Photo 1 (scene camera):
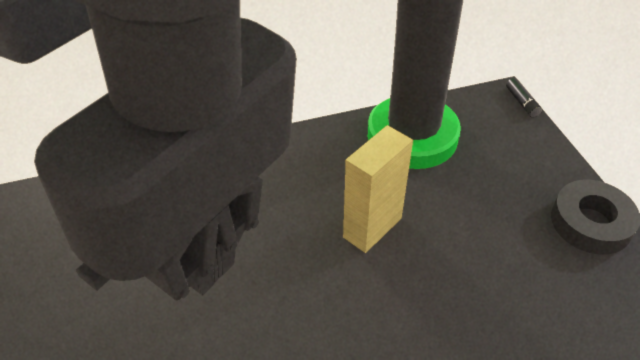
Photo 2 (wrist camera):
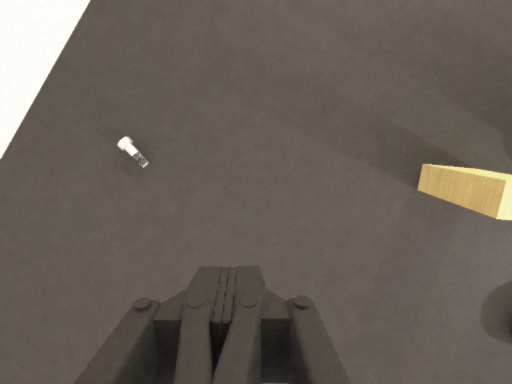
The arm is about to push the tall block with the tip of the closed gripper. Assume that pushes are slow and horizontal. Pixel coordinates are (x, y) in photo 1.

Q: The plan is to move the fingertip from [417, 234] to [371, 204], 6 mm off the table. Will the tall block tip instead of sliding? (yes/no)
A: no
